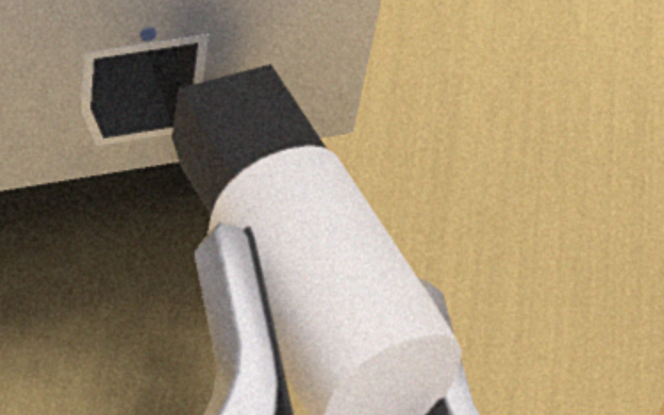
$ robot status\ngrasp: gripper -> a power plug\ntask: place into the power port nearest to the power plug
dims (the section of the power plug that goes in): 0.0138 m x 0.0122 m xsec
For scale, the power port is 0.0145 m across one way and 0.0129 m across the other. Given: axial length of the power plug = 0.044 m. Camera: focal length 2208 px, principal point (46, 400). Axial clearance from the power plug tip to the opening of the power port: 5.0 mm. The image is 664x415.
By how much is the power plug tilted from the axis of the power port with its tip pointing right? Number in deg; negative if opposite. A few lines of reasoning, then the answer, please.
Tip at (217, 115)
30 mm back along its center line: (331, 296)
If it were straight, that would be at (290, 308)
The difference has a component of 43.0 px right
At about 8.89 px/mm, that's 43.0 / 8.89 = 4.8 mm
Its rear end leans asin(4.8 / 30) = 9° that way, so its tip points left
=> -9

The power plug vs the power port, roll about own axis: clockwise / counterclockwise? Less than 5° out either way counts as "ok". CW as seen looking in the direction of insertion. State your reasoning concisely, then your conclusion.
Across its tip, its midline runs from (171, 128) to (262, 103)
Matched to the power port, that would run from (171, 129) to (262, 102)
So it's rolled about 2° clockwise
=> ok

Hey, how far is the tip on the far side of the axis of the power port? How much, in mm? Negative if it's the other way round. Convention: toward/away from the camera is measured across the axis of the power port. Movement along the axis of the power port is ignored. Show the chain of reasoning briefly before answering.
Tip at (217, 115), power port at (142, 92)
Gap along the axis ≈ 5.0 mm
Pushed straight in, it lands at (206, 85)
Its miss has a component of 16.4 px farther from the camera
Scale that way ≈ 5.35 px/mm
Offset = 16.4 / 5.35 = 3.1 mm
=> +3.1

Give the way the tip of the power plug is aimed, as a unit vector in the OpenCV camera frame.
[-0.39, -0.75, 0.53]

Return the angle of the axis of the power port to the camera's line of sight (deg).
50°

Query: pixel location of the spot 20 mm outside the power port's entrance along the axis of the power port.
(186, 217)
